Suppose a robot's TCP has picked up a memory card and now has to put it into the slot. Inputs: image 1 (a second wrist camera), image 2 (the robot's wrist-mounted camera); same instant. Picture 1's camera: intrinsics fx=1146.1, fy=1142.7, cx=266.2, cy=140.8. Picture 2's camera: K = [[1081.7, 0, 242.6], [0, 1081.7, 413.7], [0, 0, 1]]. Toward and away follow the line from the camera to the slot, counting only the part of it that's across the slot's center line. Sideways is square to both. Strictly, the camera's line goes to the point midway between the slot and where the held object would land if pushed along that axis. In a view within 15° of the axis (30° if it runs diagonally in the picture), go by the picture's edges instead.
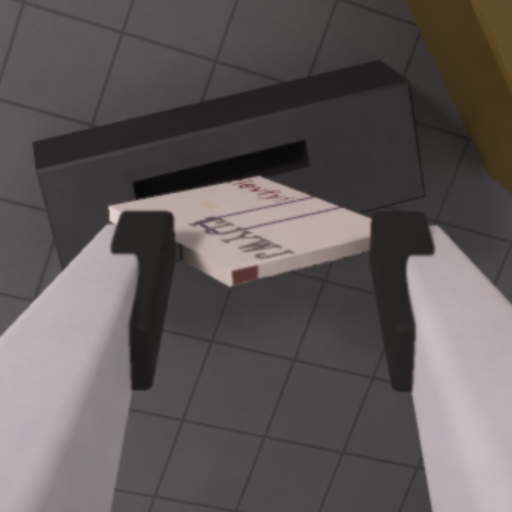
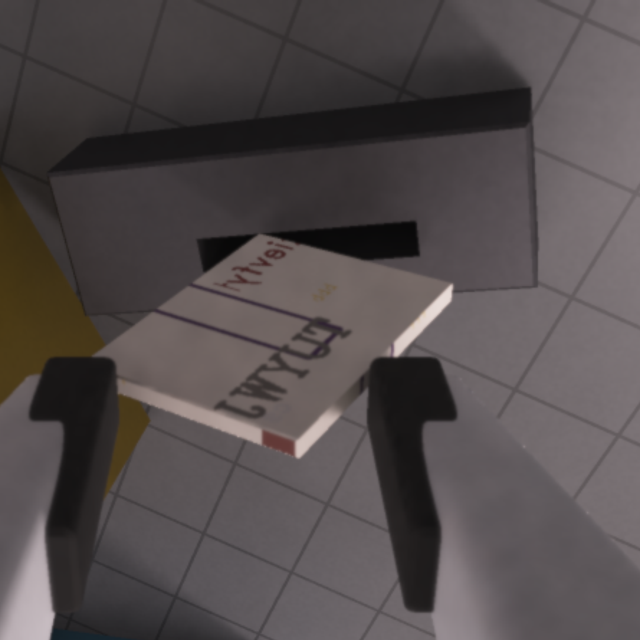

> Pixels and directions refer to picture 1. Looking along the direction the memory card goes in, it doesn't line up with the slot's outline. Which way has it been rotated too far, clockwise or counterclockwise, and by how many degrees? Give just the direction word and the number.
clockwise 10
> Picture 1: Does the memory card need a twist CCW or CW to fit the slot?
It needs a 10° twist CCW.
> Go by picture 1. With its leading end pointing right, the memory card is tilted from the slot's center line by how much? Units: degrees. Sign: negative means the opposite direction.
-20
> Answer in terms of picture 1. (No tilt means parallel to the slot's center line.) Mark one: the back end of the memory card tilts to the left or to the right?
right
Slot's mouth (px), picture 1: [222, 174]
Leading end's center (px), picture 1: [186, 197]
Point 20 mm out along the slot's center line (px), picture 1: [251, 222]
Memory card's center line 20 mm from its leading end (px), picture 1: [263, 231]
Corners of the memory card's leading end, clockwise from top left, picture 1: [108, 205], [258, 176], [258, 189], [109, 220]
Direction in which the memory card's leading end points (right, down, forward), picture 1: [-0.54, -0.18, 0.82]
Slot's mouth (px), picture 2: [305, 247]
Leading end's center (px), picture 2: [352, 265]
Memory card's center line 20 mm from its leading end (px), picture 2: [255, 348]
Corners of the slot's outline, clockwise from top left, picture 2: [196, 238], [416, 220], [420, 256], [203, 272]
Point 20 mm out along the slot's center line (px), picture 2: [269, 323]
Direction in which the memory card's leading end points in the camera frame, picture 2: [0.55, -0.50, 0.67]
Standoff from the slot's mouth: 6.0 mm
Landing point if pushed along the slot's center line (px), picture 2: [360, 244]
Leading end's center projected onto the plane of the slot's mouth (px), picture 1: [179, 183]
